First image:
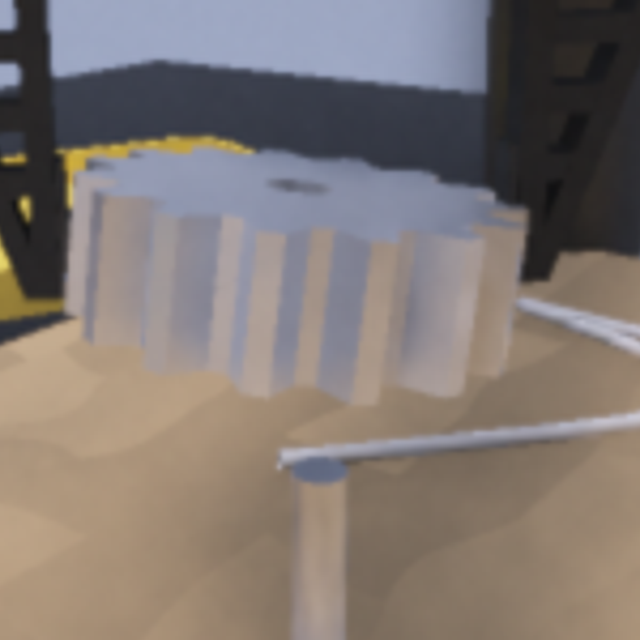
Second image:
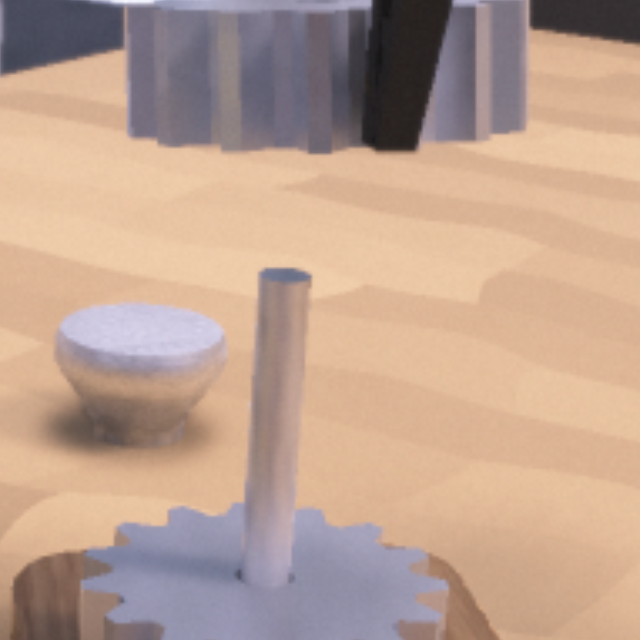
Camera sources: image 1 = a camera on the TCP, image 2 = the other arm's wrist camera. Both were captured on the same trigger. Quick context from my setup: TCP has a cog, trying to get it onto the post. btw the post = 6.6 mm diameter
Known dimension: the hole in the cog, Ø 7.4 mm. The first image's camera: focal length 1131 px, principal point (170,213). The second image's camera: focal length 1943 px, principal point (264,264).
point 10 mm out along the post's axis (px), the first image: (319,391)
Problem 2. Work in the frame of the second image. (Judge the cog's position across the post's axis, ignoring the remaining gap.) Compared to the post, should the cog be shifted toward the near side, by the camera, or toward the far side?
Toward the far side, 3.4 mm.
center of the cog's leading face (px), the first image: (283,320)
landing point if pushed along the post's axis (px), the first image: (284,482)
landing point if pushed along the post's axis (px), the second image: (315,285)
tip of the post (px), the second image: (285,274)
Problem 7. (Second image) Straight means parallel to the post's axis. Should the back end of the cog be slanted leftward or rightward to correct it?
It should be slanted rightward.
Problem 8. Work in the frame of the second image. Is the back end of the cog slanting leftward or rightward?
It slants leftward.
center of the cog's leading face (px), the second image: (327,126)
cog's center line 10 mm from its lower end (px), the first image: (293,232)
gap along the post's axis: 19.8 mm
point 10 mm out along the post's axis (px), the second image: (290,197)
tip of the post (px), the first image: (319,470)
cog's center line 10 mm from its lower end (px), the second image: (326,43)
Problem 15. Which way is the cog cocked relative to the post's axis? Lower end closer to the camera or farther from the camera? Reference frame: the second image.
closer
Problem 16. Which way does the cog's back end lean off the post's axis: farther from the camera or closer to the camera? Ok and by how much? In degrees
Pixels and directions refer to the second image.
5° farther
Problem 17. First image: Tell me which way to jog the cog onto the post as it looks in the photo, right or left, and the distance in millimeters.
Right, 4.1 millimeters
